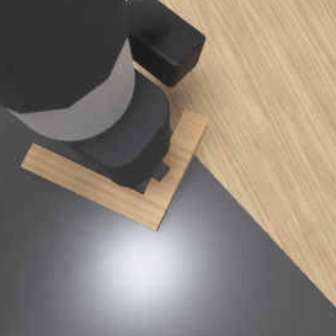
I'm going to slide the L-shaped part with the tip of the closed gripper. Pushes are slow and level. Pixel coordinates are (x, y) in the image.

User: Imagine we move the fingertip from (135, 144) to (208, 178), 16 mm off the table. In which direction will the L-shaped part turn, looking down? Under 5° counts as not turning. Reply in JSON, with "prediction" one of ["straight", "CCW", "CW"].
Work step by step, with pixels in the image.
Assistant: In the image, it goes mostly right.
The center of mass is at (128, 177).
The push's line passes above the center of mass.
Pushing right, above the center of mass, turns it clockwise.
Answer: {"prediction": "CW"}
